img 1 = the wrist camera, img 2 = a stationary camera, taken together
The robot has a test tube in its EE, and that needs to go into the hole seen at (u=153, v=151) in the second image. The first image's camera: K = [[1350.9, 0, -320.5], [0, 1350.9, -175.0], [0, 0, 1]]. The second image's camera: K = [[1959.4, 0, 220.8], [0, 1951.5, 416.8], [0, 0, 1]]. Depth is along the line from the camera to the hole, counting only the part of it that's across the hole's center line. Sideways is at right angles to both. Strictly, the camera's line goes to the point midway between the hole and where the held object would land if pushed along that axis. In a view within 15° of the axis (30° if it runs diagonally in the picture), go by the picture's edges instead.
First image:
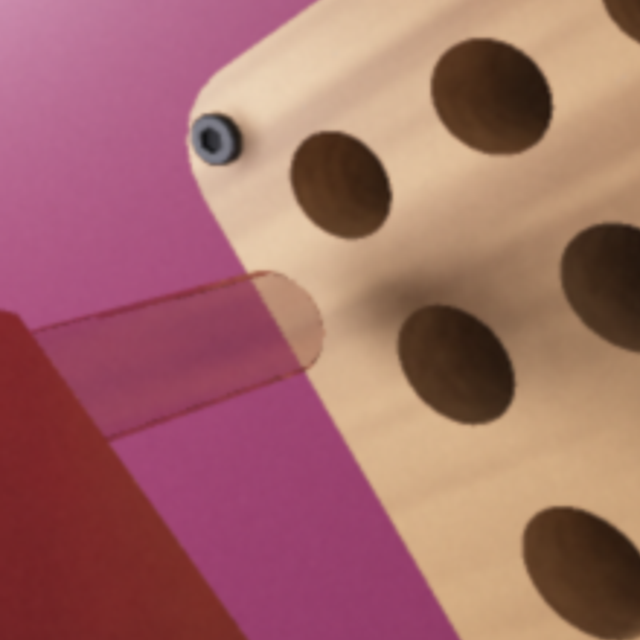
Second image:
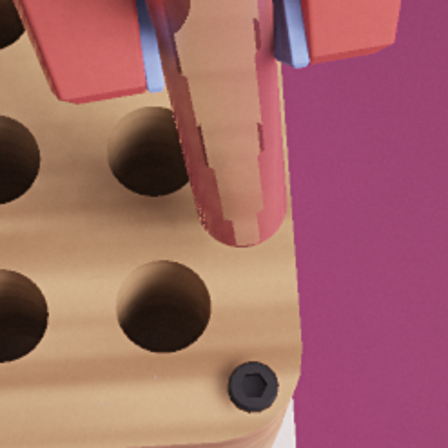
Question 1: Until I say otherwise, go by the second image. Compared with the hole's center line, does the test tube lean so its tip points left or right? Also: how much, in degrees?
Right, 5°
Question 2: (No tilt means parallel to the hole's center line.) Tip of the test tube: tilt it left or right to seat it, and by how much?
Left by 5°
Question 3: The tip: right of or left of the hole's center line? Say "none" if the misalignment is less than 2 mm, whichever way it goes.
Right
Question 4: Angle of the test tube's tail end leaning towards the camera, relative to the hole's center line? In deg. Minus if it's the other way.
1
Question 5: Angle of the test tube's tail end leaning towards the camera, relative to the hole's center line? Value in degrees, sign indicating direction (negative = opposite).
1
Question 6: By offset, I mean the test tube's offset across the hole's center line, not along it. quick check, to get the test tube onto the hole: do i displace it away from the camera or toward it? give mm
away from the camera, 7.6 mm
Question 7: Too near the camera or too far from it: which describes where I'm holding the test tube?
Too near the camera.
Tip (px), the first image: (279, 320)
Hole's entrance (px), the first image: (454, 364)
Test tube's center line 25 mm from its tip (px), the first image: (119, 370)
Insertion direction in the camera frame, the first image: [0.83, 0.00, 0.56]
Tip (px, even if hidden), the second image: (242, 206)
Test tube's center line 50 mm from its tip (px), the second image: (214, 32)
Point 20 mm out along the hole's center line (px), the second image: (153, 87)
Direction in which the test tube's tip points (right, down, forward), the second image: [0.05, 0.17, 0.98]
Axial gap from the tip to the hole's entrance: 7.2 mm
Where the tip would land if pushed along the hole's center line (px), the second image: (239, 225)
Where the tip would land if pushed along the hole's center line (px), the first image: (323, 305)
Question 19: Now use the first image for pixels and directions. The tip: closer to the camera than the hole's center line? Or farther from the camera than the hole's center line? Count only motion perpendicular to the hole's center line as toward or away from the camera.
Farther
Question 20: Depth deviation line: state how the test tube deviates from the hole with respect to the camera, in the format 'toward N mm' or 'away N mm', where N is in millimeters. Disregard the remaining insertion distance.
away 9.2 mm
